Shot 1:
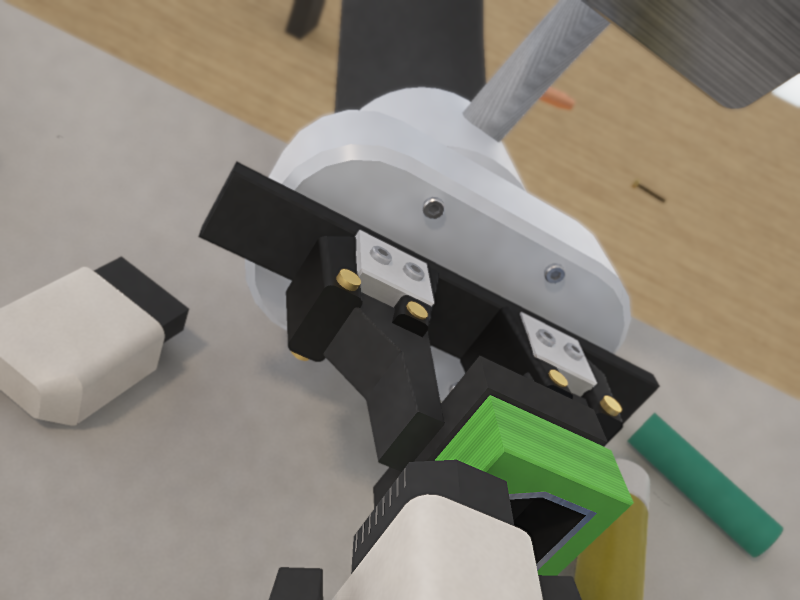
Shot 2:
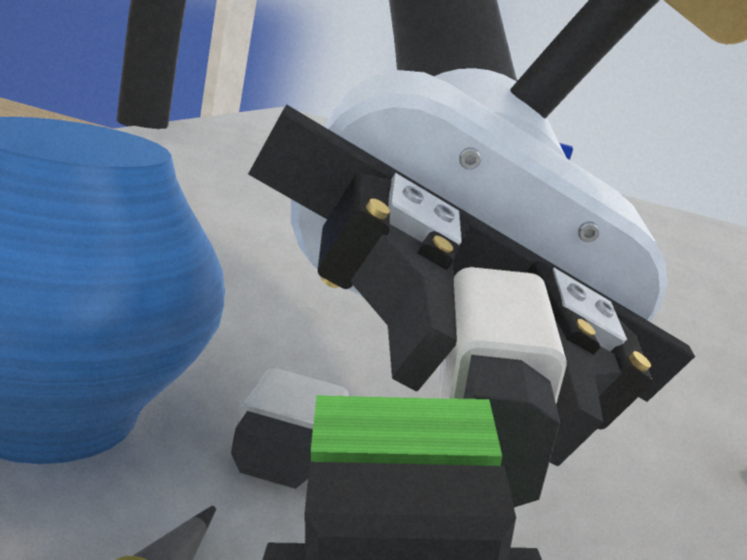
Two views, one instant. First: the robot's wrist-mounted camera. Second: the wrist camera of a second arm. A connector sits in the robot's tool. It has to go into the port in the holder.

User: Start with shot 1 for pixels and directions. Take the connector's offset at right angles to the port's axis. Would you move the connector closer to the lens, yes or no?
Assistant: No
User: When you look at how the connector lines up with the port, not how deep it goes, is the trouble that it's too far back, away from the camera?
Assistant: No
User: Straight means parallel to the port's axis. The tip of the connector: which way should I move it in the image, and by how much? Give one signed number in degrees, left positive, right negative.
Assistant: 3°
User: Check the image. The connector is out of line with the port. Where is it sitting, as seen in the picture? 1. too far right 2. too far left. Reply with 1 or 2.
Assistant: 2
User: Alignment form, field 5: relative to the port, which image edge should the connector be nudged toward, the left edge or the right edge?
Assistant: Right edge
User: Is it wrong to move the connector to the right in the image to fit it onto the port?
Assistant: No
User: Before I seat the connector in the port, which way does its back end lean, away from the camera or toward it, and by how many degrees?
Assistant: Toward the camera, by 3 degrees.
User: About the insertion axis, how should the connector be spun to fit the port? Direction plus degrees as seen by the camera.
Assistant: CW 2°
